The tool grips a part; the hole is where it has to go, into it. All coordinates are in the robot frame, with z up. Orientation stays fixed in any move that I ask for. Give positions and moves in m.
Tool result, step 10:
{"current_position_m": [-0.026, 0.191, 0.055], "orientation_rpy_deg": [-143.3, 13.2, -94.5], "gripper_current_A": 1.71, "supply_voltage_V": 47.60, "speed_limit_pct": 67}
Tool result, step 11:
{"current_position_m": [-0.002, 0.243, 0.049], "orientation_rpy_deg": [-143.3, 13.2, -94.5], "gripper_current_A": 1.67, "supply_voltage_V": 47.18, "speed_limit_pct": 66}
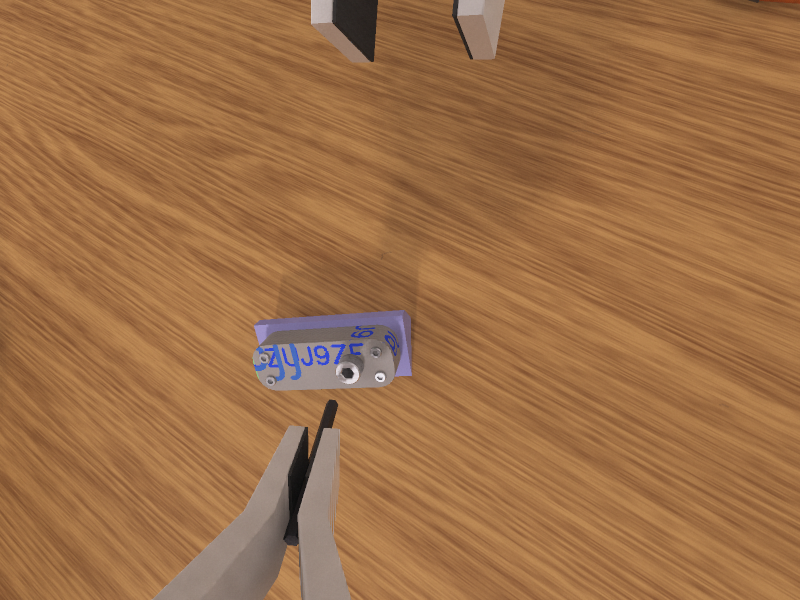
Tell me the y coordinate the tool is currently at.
0.243
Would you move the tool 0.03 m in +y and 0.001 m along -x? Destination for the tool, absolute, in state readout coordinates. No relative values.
[-0.003, 0.273, 0.049]
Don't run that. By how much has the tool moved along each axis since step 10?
[0.024, 0.052, -0.006]
